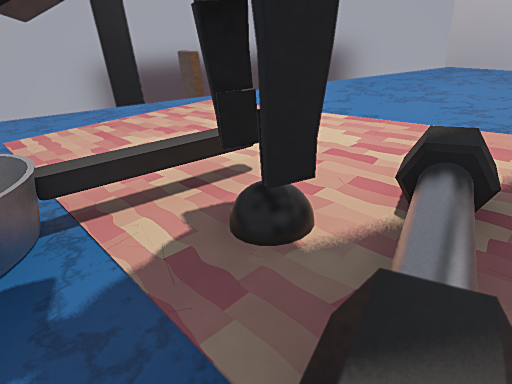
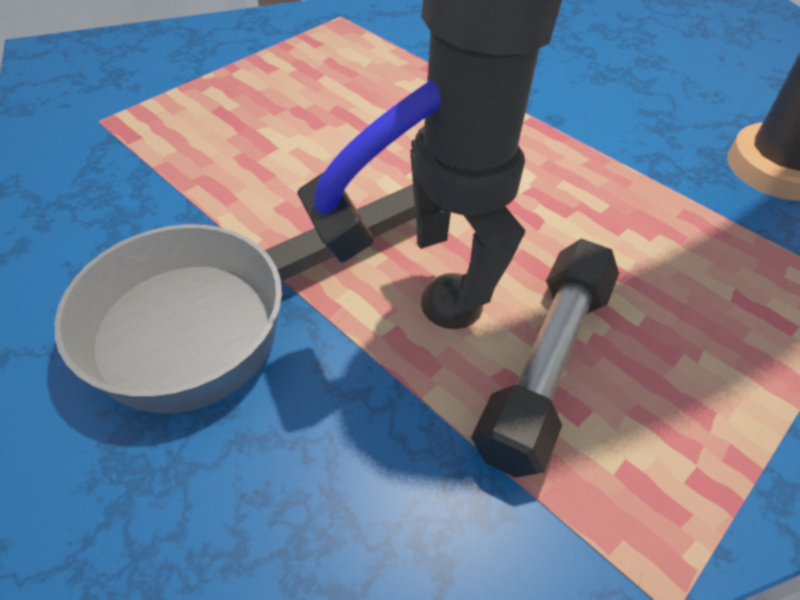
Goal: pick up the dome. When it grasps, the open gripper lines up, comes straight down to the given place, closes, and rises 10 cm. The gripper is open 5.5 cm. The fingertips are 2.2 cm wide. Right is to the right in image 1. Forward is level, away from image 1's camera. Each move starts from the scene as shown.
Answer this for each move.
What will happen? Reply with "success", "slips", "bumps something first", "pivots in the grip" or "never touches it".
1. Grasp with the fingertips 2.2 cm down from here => slips
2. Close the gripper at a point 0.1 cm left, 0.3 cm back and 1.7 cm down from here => slips
